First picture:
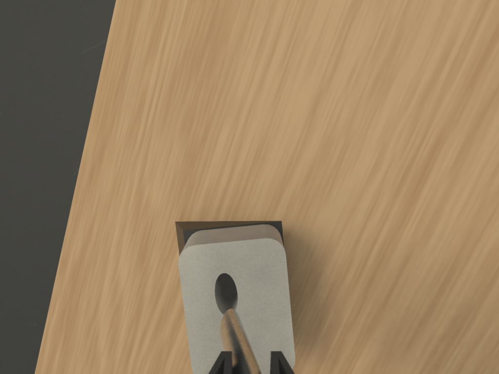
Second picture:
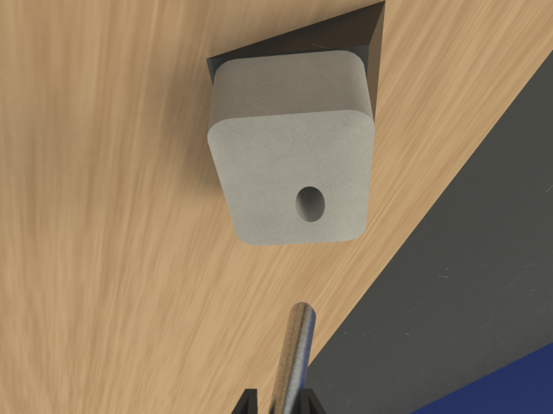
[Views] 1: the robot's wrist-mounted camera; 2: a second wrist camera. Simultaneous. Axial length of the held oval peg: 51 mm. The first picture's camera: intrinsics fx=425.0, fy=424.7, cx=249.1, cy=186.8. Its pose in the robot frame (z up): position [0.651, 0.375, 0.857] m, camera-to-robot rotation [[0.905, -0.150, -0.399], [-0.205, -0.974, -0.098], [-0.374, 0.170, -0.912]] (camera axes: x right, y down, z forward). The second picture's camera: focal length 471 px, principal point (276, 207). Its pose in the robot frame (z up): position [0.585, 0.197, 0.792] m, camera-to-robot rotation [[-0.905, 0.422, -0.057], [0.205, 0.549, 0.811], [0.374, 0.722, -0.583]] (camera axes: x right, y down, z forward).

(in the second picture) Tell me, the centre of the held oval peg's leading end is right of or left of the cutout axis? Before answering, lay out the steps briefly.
Tip at (302, 315), cutout at (310, 205)
Gap along the axis ≈ 35.7 mm
Pushed straight in, it lands at (299, 209)
Its miss has a component of 11.3 px left
Scale that way ≈ 3.19 px/mm
Offset = 11.3 / 3.19 = 3.5 mm
=> Left
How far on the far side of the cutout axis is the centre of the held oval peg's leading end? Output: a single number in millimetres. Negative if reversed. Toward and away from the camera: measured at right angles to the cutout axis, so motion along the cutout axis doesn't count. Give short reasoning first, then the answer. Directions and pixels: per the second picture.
The second picture: tip at (302, 315), cutout at (310, 205)
The first picture: tip at (230, 331), cutout at (226, 294)
Let g be the gap along the axis, d the offset away from the second picture's camera, and s the offset to the right in the second picture
s ≈ -3.5 mm
In the second picture it looks 29.7 mm out along the axis: 0.8 g + 0.6 d + 0.01 s = 29.7
In the first picture it looks 11.3 mm out along the axis: 0.39 g - 0.9 d + 0.19 s = 11.3
Solving: g = 35.6 mm, d = 2.1 mm
=> 2.1
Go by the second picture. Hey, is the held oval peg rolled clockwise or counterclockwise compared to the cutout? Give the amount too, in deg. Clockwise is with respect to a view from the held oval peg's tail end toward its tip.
Clockwise, 6°
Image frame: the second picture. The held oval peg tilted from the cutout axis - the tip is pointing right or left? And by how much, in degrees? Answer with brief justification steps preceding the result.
Tip at (302, 315)
20 mm back along its center line: (288, 389)
If it were straight, that would be at (305, 392)
The difference has a component of 16.9 px left
At about 4.09 px/mm, that's 16.9 / 4.09 = 4.1 mm
Its tail end leans asin(4.1 / 20) = 12° that way, so its tip points right
=> Right, 12°
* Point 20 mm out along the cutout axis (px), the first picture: (223, 316)
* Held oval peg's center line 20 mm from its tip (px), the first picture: (242, 368)
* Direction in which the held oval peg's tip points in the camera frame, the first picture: [-0.21, -0.18, 0.96]
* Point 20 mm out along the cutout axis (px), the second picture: (313, 260)
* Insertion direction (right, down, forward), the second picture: [0.00, -0.80, 0.60]
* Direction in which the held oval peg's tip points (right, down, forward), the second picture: [0.21, -0.76, 0.62]
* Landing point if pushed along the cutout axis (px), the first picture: (234, 289)
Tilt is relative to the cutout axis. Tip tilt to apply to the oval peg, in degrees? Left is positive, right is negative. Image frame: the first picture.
-12°
